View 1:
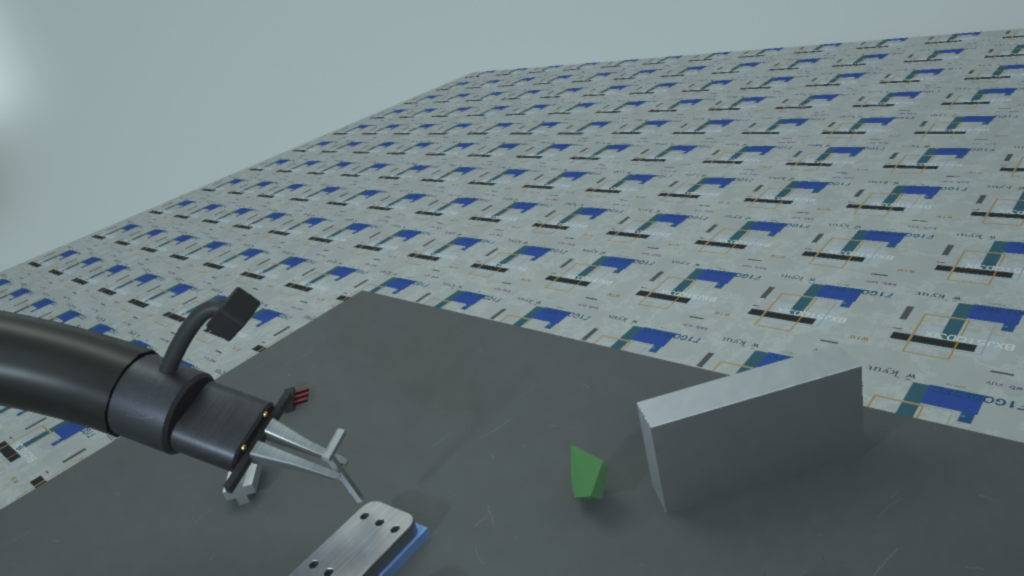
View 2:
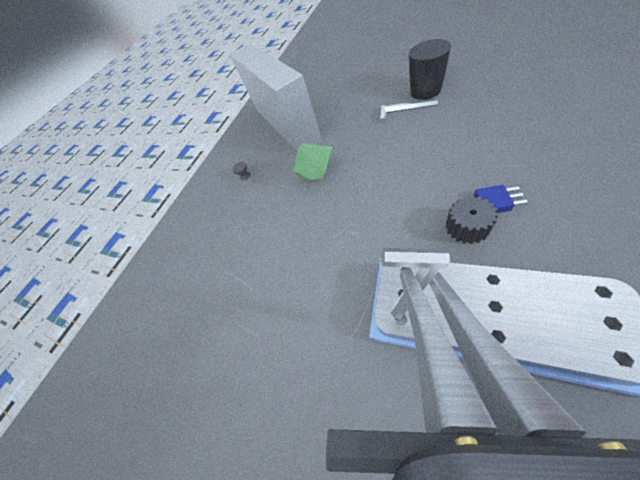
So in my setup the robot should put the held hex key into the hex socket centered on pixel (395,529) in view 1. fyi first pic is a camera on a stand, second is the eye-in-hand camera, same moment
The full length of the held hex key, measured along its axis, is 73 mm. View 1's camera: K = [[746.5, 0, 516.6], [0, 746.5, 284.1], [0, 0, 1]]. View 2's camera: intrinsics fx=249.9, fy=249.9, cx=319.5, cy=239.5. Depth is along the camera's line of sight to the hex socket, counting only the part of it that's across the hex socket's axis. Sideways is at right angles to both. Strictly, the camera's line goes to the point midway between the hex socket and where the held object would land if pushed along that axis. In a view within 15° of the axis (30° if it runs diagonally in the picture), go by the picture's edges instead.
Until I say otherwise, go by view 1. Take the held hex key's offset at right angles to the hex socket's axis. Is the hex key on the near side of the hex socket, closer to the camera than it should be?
No

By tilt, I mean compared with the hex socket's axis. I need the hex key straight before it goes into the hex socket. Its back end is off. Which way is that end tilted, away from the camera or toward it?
Toward the camera.

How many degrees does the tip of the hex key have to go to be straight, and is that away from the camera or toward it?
14.3°, toward the camera

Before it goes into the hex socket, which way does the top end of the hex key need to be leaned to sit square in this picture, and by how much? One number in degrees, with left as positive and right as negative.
-8.0°

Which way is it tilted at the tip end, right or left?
right
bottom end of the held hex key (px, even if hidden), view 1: (360, 499)
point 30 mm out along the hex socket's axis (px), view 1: (384, 502)
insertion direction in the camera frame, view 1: [0.22, 0.88, 0.42]
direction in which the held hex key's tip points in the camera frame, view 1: [0.24, 0.71, 0.66]
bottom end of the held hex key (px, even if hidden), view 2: (396, 313)
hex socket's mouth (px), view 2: (405, 269)
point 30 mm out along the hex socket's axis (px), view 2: (406, 251)
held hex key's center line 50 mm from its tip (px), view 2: (421, 278)
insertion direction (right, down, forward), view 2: [0.26, 0.52, 0.82]
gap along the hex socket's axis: 17 mm
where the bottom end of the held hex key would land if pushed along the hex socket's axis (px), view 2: (396, 319)
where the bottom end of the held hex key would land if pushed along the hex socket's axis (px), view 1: (366, 513)
